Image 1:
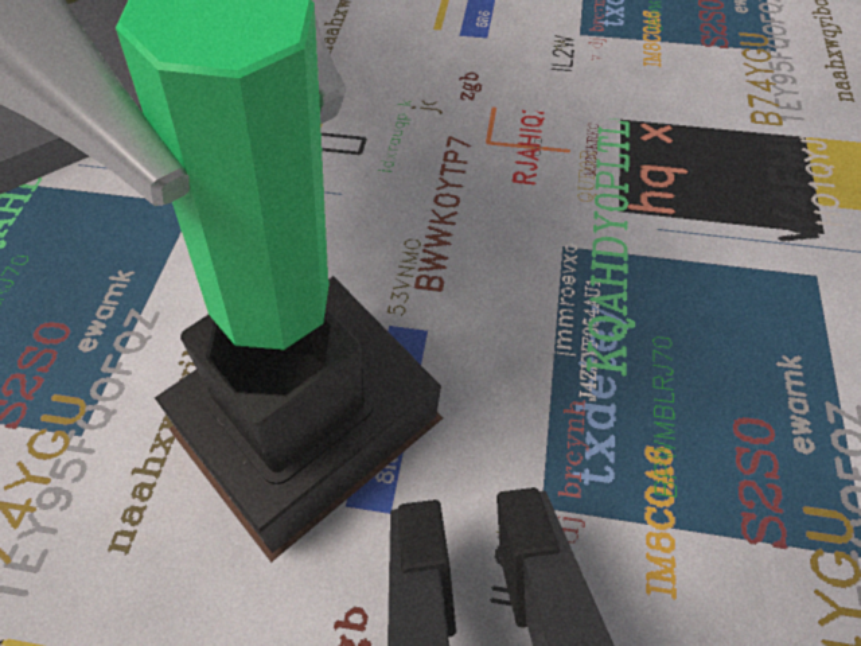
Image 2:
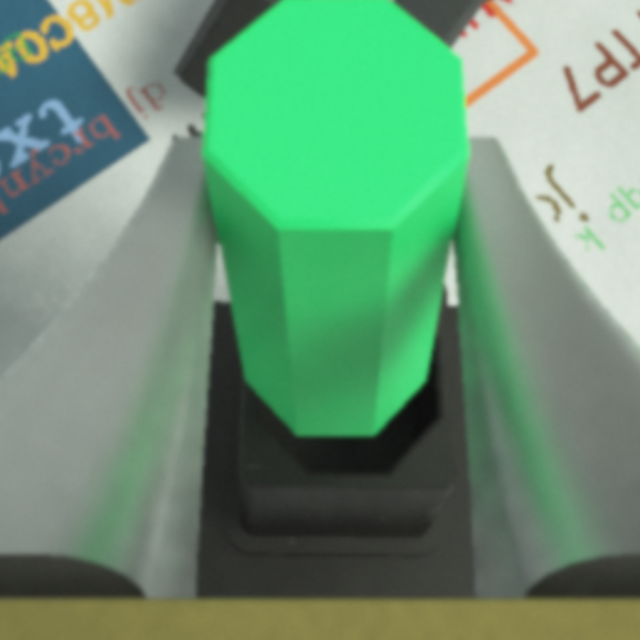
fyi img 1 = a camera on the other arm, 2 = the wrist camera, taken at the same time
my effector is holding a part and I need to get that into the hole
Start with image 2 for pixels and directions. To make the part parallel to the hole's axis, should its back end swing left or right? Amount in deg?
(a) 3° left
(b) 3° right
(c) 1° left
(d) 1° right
b
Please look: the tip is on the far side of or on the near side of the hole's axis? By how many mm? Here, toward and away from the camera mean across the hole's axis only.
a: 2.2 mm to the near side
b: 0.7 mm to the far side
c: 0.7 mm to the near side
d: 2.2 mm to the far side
c
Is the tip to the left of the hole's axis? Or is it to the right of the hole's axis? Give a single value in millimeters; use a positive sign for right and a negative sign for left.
-2.0
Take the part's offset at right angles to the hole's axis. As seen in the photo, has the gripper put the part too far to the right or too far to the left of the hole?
It has put it too far to the left.
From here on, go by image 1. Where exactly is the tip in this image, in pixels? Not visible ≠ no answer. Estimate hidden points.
x=270, y=300
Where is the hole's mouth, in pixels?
x=270, y=340
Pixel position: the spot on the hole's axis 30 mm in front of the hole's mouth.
x=242, y=245
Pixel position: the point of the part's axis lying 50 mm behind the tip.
x=226, y=57
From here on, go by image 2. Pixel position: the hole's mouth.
x=348, y=375
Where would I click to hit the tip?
x=335, y=344
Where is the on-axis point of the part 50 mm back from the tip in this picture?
x=335, y=139
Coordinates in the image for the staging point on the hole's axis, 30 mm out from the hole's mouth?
x=367, y=282
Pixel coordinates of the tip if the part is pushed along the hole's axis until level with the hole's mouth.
x=330, y=377
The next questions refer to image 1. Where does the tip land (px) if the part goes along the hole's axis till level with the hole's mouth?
x=278, y=332
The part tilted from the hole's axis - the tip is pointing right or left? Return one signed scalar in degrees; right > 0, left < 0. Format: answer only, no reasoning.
-3
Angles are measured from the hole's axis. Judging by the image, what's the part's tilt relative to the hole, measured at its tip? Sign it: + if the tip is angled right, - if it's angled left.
-3°
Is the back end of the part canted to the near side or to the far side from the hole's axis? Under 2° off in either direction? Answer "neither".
neither
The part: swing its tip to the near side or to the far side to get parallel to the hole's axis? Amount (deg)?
Far side, 1°
